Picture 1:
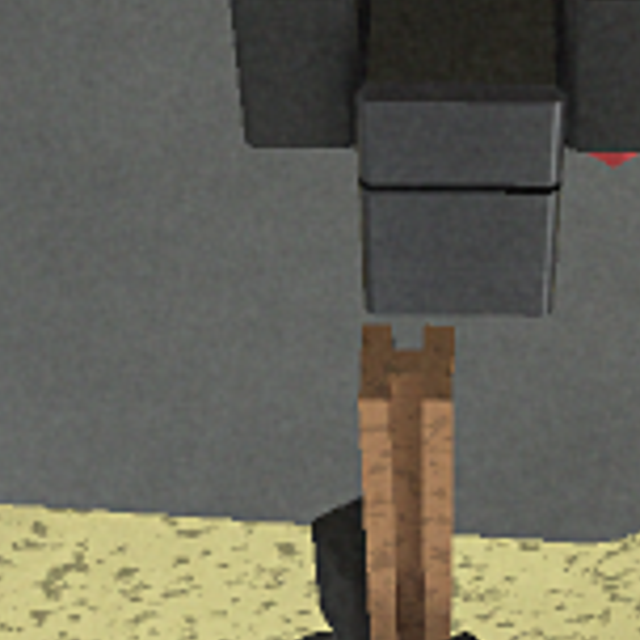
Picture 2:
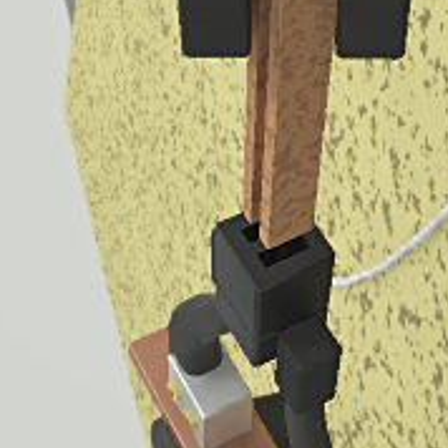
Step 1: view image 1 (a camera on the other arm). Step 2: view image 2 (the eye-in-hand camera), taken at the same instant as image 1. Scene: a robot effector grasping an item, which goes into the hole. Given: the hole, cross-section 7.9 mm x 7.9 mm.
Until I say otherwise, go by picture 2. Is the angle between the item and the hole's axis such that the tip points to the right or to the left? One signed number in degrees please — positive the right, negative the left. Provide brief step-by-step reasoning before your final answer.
Tip at (277, 220)
30 mm back along its center line: (287, 80)
If it were straight, that would be at (287, 80)
The difference has a component of 0.3 px to the right
At about 7.98 px/mm, that's 0.3 / 7.98 = 0.0 mm
Its tail end leans asin(0.0 / 30) = 0° that way
Answer: 0

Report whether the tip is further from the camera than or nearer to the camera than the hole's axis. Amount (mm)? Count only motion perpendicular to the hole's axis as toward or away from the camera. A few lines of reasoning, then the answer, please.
Picture 2: tip at (277, 220), hole at (275, 238)
Picture 1: tip at (407, 362), hole at (459, 245)
Let g be the gap along the axis, d the offset away from picture 2's camera, and s the offset to the right in picture 2
s ≈ 0.2 mm
In picture 2 it looks 2.7 mm out along the axis: 0.57 g + 0.82 d = 2.7
In picture 1 it looks 9.4 mm out along the axis: 0.64 g - 0.42 d - 0.64 s = 9.4
Solving: g = 11.7 mm, d = -4.8 mm
Answer: nearer, 4.8 mm
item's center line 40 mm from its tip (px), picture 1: (412, 614)
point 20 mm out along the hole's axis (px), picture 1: (457, 398)
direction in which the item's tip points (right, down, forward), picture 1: [0.00, -0.67, -0.74]
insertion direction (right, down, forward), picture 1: [0.00, -0.67, -0.74]
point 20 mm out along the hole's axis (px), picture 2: (280, 158)
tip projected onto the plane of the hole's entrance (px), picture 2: (274, 265)
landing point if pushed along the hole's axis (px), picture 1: (405, 270)
